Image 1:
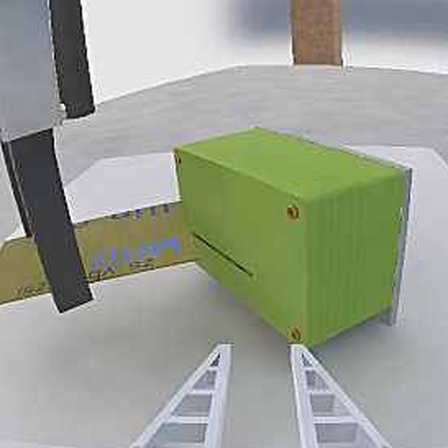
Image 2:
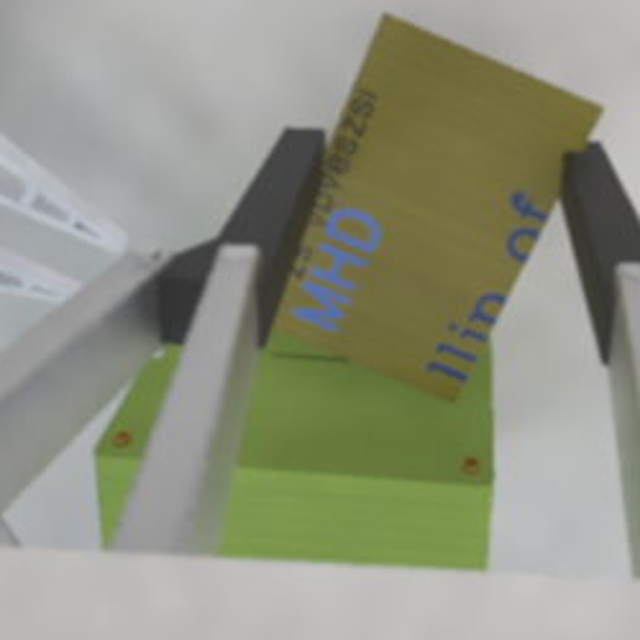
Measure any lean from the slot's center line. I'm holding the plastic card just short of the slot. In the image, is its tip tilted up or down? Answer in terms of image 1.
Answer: Down

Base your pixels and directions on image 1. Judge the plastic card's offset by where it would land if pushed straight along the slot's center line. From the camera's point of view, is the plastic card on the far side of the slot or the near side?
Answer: The near side

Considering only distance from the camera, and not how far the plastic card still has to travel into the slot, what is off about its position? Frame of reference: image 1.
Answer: It is too close to the camera

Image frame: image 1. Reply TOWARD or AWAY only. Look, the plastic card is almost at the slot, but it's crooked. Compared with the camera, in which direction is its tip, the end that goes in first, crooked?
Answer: TOWARD

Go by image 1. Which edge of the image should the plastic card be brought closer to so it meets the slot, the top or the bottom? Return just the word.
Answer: bottom
